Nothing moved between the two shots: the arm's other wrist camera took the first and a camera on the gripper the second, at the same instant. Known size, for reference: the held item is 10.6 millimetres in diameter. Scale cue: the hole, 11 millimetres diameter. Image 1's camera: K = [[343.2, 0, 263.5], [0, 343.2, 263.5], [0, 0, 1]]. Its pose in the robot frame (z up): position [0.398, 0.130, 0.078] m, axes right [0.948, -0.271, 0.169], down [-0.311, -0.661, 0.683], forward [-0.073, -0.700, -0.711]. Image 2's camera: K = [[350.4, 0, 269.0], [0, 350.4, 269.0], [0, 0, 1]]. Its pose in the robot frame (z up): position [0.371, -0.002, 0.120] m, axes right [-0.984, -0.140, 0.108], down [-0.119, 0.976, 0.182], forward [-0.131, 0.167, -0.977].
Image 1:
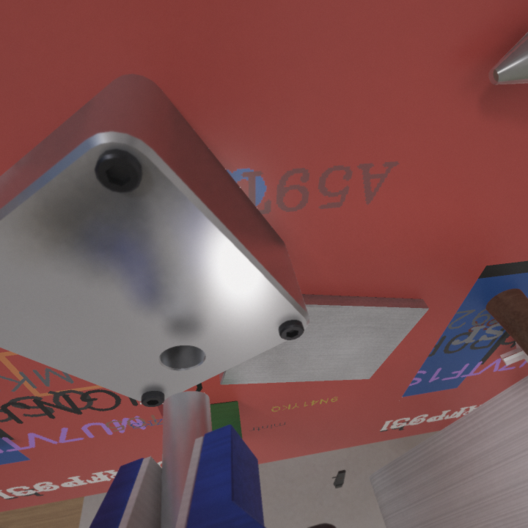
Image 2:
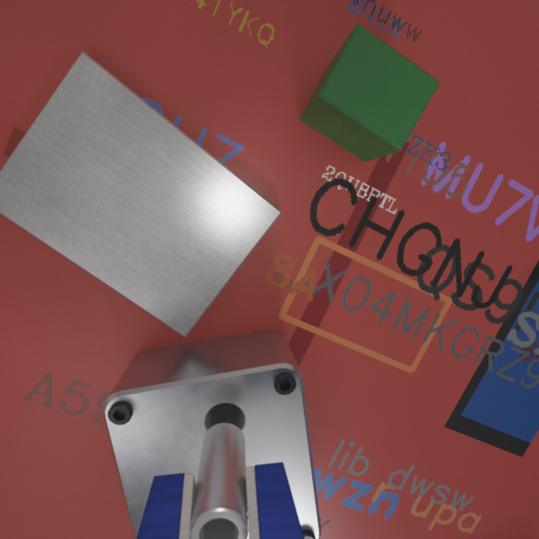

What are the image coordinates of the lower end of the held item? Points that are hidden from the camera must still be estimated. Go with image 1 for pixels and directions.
(186, 402)
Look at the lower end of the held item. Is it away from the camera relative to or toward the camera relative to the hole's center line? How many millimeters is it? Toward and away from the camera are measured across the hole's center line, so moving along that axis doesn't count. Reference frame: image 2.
Toward, 2 mm
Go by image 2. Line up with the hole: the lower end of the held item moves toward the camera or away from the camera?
Away
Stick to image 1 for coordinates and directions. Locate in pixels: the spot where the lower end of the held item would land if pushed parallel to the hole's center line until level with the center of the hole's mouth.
(186, 360)
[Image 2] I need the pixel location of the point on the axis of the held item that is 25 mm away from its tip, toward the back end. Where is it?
(219, 530)
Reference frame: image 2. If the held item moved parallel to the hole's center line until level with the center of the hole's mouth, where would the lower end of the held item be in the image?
(224, 416)
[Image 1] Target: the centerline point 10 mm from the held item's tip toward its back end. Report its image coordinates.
(188, 447)
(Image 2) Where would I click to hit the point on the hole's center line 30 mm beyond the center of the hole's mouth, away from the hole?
(222, 511)
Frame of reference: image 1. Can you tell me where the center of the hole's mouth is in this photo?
(182, 358)
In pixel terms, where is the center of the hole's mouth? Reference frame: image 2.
(225, 421)
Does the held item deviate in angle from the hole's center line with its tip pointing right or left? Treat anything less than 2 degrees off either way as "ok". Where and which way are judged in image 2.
ok
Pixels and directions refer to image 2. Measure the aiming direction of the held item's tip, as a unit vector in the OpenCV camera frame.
[-0.09, -0.17, 0.98]
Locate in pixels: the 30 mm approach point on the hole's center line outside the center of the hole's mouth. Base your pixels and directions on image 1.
(182, 495)
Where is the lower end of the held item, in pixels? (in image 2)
(223, 441)
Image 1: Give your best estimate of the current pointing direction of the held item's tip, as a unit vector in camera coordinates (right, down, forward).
[-0.19, -0.68, 0.70]
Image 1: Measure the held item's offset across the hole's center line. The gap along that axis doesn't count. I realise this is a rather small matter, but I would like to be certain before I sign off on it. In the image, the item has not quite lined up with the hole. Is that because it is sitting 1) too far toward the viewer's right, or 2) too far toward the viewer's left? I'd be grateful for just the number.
1
